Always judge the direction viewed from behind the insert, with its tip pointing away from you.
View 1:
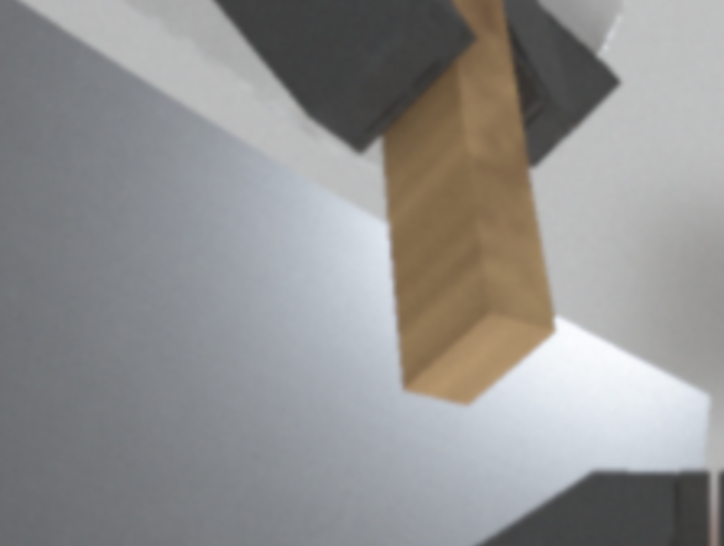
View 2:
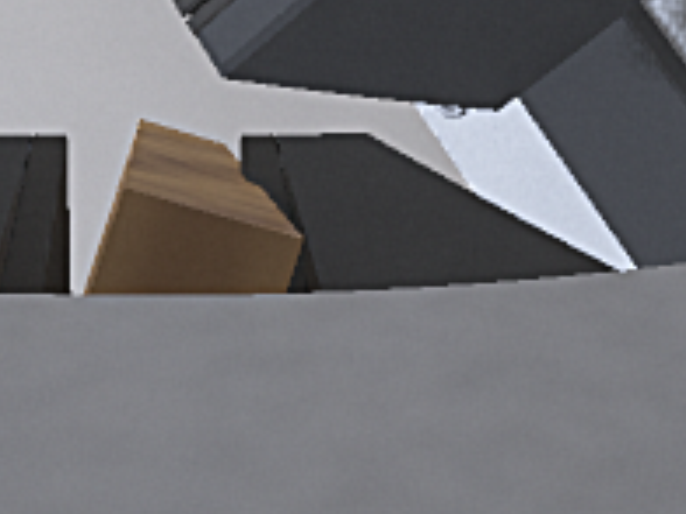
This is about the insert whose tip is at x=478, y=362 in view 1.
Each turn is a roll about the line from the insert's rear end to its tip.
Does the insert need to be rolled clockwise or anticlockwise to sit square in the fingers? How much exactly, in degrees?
anticlockwise, 17°

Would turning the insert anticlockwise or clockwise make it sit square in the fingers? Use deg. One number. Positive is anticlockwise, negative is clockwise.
17
